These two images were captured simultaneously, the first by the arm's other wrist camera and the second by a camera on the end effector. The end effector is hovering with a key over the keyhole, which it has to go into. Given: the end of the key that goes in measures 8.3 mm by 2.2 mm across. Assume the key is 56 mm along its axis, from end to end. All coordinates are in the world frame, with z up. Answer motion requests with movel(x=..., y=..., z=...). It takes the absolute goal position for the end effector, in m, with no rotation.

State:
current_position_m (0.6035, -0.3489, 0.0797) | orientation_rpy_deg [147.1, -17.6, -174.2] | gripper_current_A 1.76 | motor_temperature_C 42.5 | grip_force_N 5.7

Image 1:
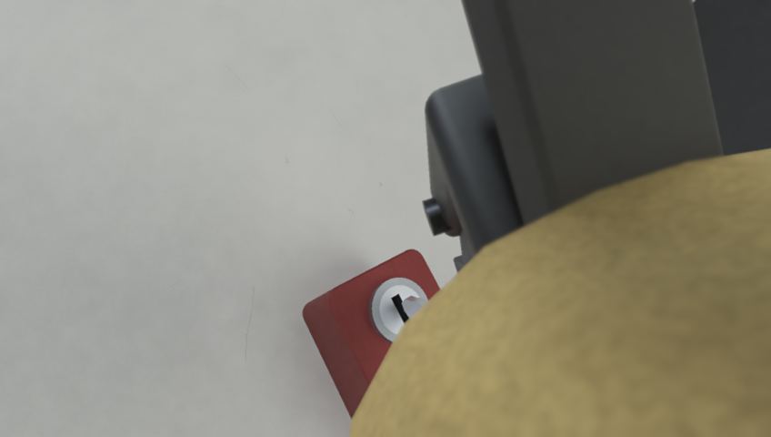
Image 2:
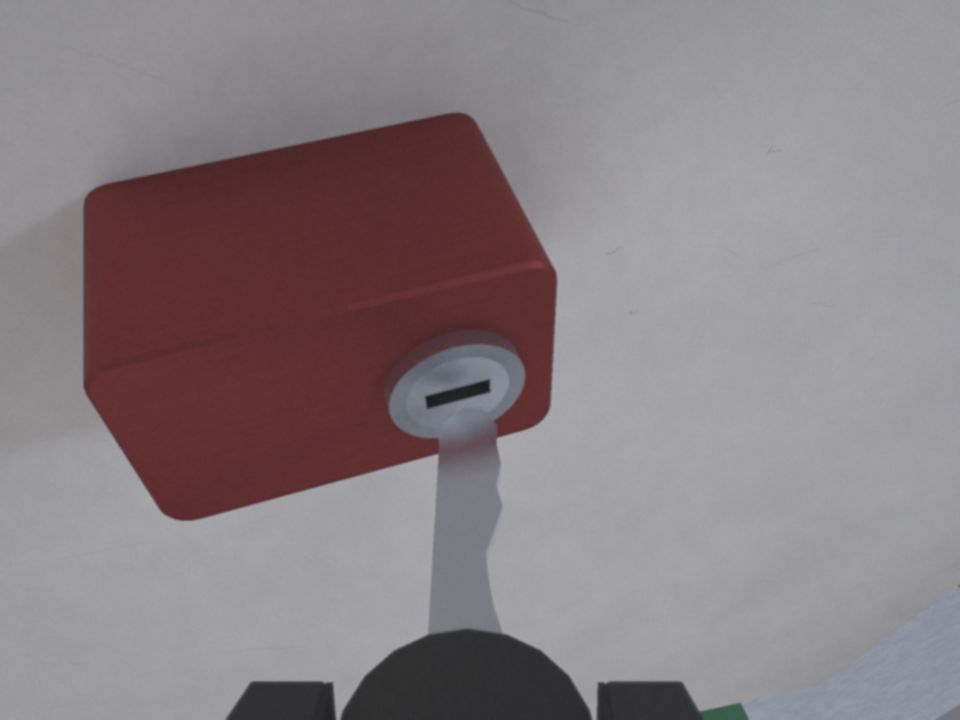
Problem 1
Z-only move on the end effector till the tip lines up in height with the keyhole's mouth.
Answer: movel(x=0.6035, y=-0.3489, z=0.0760)
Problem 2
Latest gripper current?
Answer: 1.76 A
